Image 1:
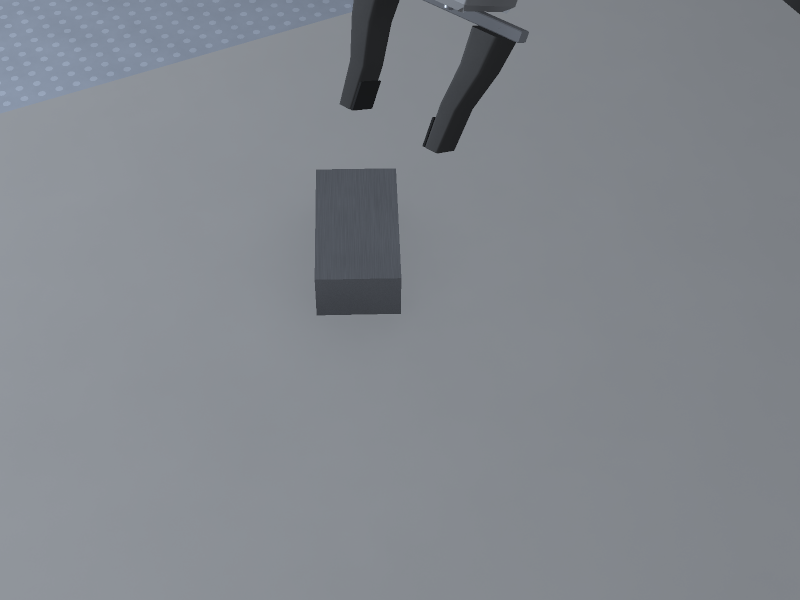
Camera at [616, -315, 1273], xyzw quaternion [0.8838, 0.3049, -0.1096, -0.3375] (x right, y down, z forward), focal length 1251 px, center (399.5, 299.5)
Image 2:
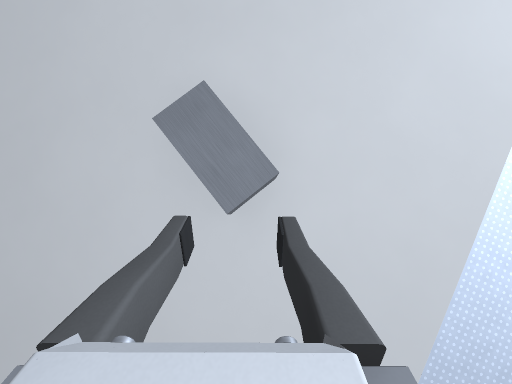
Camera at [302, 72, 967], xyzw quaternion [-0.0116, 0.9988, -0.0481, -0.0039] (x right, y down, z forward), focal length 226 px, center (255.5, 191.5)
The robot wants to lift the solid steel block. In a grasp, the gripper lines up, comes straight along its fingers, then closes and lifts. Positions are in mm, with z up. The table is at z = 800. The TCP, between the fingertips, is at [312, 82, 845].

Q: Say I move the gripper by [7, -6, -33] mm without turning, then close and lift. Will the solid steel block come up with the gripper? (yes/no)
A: no

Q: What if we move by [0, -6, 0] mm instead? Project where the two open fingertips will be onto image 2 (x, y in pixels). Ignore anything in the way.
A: [193, 219] and [277, 220]

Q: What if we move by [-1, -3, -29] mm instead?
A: [205, 223] and [273, 224]
